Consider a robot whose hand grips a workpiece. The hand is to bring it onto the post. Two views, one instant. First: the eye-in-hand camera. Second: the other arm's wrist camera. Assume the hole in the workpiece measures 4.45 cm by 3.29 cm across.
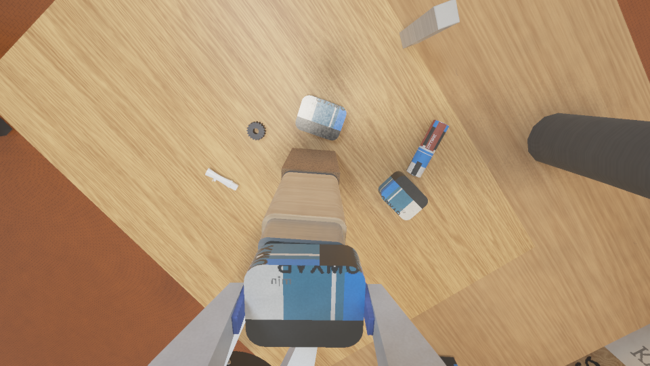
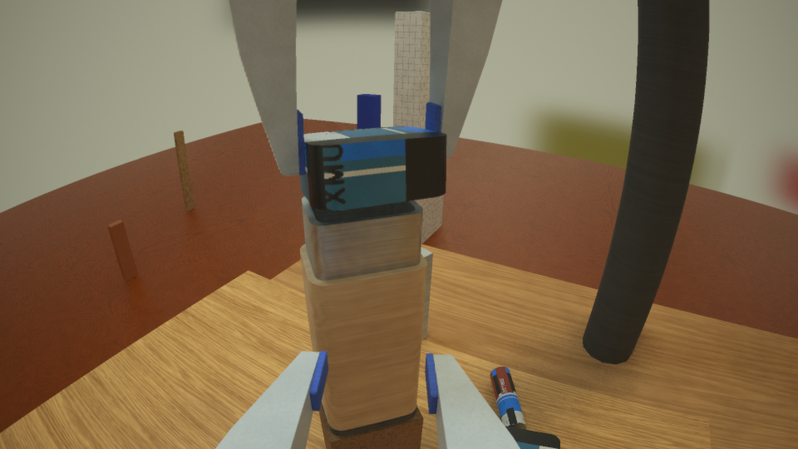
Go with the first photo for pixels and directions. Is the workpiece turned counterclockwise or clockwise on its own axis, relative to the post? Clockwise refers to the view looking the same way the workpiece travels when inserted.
counterclockwise

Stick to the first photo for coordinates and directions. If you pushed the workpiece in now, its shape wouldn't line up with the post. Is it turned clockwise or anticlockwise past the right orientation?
It's turned anticlockwise past it.

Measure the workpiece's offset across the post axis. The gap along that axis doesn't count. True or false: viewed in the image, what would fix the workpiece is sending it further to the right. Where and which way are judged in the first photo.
False

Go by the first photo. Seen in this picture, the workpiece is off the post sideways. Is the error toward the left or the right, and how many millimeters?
Toward the right, 4 mm

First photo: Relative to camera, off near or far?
Far

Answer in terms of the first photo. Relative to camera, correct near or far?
Near

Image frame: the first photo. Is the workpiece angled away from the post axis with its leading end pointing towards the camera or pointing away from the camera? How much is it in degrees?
away, 6 degrees

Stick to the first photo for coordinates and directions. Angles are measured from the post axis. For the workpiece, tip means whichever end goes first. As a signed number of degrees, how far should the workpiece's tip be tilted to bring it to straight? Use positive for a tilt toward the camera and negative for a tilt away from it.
+6°

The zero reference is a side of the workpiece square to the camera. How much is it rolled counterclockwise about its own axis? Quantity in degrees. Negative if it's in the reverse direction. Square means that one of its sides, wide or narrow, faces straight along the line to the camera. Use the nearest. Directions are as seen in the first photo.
4

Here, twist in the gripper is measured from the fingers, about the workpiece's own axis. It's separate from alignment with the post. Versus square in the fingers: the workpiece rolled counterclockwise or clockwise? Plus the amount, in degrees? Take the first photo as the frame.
0 degrees
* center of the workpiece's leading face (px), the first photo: x=307, y=280
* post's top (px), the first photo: x=300, y=267
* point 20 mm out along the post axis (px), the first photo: x=297, y=293
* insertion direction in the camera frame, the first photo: [-0.01, -0.30, 0.95]
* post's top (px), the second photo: x=360, y=203
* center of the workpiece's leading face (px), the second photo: x=371, y=190
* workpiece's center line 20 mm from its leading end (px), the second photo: x=369, y=137
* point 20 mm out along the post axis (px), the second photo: x=359, y=153
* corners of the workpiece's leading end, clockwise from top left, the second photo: x=298, y=187, x=409, y=174, x=454, y=195, x=317, y=214
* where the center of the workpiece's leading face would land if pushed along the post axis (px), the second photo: x=371, y=205
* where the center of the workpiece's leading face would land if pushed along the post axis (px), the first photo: x=307, y=273
